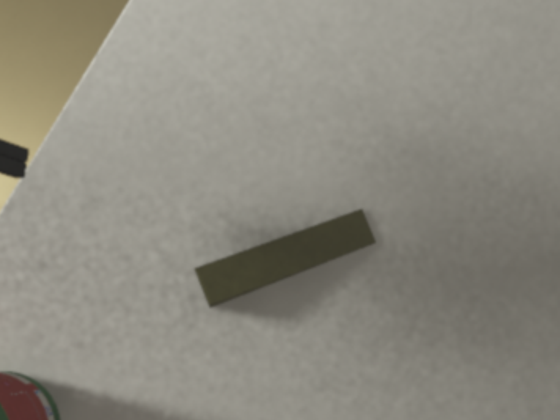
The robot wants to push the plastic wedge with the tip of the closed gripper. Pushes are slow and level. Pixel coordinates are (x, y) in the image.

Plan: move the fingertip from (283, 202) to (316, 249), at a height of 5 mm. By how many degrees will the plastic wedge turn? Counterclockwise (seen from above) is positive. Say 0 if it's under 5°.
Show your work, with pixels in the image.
In the image, it goes mostly down.
The center of mass is at (264, 265).
The push's line passes right of the center of mass.
Pushing down, right of the center of mass, turns it clockwise.
Answer: -22
